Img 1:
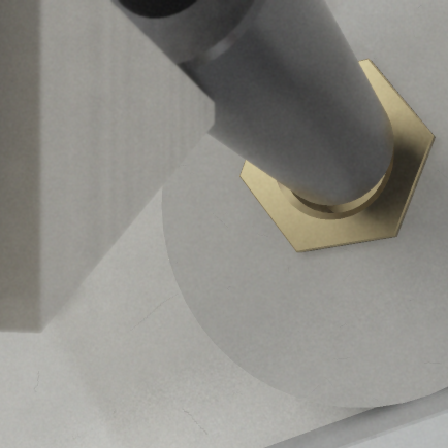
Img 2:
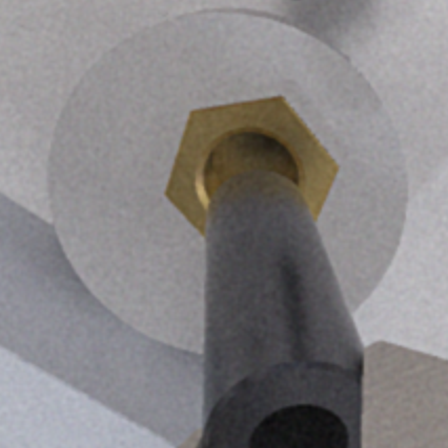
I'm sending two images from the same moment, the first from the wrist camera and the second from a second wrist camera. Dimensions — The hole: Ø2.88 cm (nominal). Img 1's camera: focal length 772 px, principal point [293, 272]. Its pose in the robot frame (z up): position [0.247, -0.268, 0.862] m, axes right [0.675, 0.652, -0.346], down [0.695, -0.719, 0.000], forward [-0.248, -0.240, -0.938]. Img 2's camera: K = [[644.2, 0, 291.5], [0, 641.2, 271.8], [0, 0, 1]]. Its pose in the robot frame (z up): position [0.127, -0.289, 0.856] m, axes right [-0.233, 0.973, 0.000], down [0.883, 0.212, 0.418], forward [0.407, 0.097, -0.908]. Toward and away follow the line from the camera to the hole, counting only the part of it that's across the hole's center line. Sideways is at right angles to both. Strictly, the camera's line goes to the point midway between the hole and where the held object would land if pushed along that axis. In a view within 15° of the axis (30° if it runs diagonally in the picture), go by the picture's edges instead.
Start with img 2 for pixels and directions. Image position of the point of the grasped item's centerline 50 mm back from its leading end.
[274, 309]
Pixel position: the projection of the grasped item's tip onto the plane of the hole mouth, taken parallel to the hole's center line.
[261, 198]
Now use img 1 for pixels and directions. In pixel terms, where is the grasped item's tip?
[332, 145]
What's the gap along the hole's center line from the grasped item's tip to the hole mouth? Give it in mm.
18.4 mm
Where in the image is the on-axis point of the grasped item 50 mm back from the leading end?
[267, 72]
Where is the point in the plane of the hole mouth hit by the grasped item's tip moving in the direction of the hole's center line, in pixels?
[354, 156]
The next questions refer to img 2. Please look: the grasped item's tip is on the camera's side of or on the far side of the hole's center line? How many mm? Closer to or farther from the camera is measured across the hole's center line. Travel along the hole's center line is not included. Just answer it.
far side, 4.7 mm
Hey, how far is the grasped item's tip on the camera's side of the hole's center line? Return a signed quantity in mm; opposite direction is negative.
-4.7
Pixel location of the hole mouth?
[250, 181]
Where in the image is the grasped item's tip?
[258, 220]
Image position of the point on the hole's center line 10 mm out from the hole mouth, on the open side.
[248, 192]
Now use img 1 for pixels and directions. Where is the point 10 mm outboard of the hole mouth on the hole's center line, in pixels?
[319, 151]
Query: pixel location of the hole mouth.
[331, 156]
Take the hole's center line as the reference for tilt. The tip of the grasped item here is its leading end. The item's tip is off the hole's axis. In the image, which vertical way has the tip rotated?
Down
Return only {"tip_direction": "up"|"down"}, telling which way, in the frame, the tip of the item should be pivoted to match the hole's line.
{"tip_direction": "up"}
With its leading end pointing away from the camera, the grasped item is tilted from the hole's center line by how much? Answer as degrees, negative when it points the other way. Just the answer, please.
1.6
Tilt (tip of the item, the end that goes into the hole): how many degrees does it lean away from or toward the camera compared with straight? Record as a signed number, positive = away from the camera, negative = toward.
1.6°
